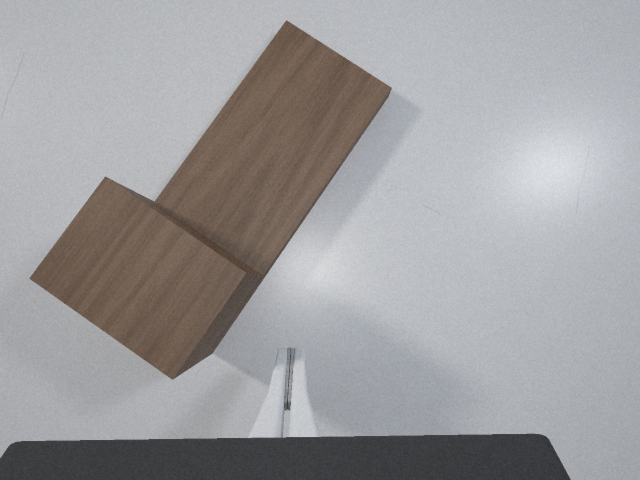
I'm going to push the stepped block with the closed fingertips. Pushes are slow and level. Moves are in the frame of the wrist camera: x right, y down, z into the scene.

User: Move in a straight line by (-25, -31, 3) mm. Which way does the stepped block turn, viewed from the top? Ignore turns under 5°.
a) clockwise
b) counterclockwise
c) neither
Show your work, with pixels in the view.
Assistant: The push goes from (291, 351) to (226, 269).
In the view, it goes mostly up.
The center of mass is at (202, 233). Projected to the push's height, it's at (196, 230).
The push's line passes through the center of mass.
Pushing up, through the center of mass, slides it with almost no turn.
Answer: c

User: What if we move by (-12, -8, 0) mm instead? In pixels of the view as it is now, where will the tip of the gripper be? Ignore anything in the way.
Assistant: (260, 329)

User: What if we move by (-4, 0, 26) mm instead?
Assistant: (285, 336)

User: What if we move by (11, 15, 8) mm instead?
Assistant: (321, 385)

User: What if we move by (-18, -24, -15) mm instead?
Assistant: (234, 292)
